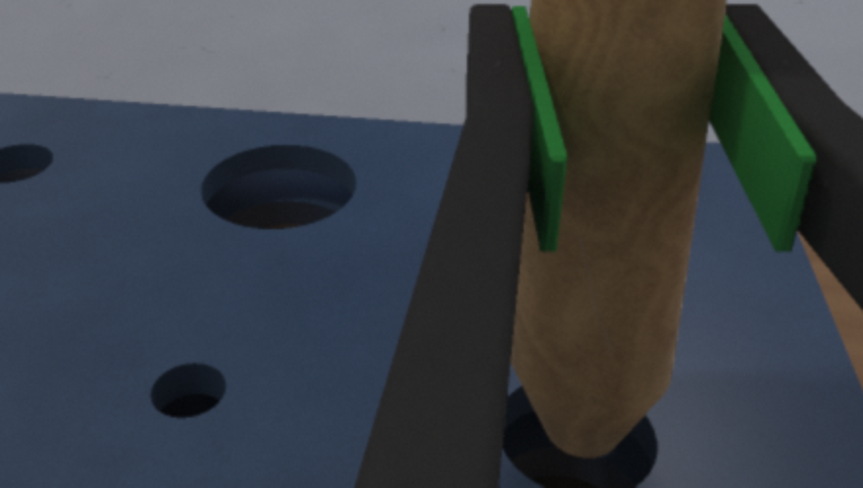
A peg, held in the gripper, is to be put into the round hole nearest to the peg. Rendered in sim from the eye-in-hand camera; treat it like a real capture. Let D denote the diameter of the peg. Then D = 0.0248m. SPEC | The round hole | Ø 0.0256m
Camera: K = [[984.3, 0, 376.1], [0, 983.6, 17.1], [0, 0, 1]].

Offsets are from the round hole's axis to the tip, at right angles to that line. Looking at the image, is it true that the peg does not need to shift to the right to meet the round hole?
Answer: Yes
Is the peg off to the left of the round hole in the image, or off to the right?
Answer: It's off to the right.
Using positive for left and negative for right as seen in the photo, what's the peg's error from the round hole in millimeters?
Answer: -0.8 mm
